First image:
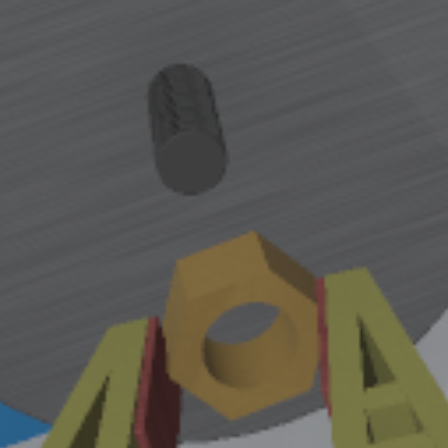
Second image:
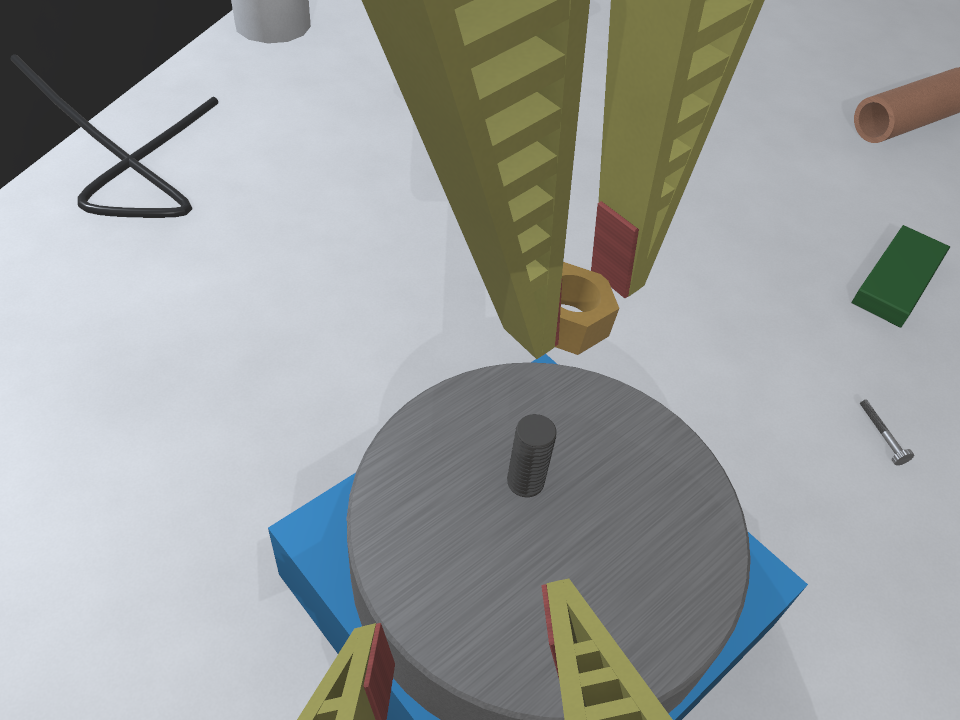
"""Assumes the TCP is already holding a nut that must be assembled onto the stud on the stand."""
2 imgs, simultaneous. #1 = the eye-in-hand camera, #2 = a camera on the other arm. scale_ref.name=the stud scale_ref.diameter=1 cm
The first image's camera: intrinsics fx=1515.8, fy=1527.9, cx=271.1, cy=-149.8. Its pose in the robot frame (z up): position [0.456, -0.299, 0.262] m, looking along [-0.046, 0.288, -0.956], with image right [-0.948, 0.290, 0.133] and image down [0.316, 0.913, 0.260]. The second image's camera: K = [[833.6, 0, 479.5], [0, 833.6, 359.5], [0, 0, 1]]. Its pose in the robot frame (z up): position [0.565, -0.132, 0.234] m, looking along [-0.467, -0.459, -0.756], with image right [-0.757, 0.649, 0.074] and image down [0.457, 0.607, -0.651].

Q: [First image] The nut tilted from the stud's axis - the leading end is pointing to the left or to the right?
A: Left
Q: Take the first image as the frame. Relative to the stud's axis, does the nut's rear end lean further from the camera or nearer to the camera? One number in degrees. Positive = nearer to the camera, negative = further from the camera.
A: -1.3
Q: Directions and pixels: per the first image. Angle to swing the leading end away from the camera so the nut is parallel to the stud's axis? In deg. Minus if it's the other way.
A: +1.3
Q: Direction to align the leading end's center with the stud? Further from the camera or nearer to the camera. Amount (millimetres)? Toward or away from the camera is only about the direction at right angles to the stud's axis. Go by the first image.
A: Further, 0.3 mm
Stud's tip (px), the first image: (192, 163)
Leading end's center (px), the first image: (236, 302)
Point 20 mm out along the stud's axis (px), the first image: (205, 238)
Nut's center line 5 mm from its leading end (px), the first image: (244, 327)
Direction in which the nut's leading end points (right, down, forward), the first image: [-0.20, -0.27, 0.94]
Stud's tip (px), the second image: (536, 429)
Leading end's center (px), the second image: (566, 322)
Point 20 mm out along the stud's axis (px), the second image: (548, 376)
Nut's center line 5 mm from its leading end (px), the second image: (571, 305)
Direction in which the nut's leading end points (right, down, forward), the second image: [-0.14, 0.66, 0.74]
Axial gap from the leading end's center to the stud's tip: 35.8 mm
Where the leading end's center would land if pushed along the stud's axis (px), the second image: (543, 425)
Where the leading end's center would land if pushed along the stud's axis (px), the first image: (207, 158)
